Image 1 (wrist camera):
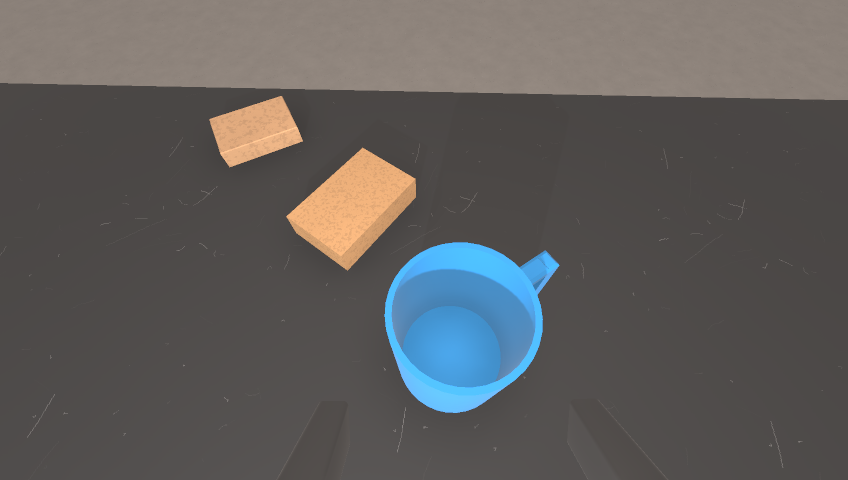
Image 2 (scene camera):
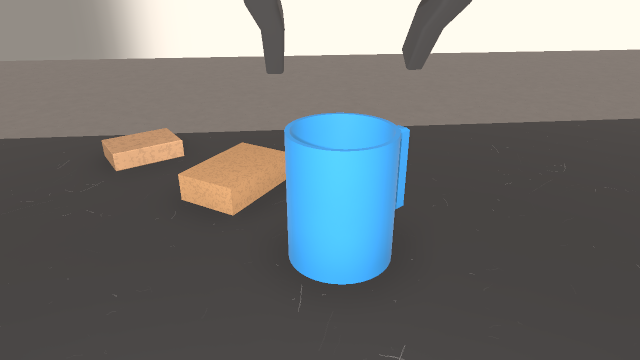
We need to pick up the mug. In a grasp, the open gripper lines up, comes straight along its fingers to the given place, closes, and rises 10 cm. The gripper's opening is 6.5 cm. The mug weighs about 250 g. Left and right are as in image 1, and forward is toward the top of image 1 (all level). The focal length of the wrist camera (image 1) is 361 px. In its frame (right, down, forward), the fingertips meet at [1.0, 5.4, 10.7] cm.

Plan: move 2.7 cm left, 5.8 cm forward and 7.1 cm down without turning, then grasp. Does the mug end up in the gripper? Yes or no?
Yes

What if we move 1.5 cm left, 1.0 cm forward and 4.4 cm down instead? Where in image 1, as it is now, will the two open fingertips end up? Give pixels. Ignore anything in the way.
[335, 402] and [490, 400]

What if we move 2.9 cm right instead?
[446, 424] and [665, 422]

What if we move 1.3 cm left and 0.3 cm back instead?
[304, 435] and [526, 433]

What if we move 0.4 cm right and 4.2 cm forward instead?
[372, 292] and [556, 290]

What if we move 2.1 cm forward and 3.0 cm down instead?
[368, 368] and [531, 367]

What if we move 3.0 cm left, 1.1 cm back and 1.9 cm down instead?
[266, 464] and [464, 463]

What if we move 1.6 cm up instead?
[338, 419] and [589, 417]
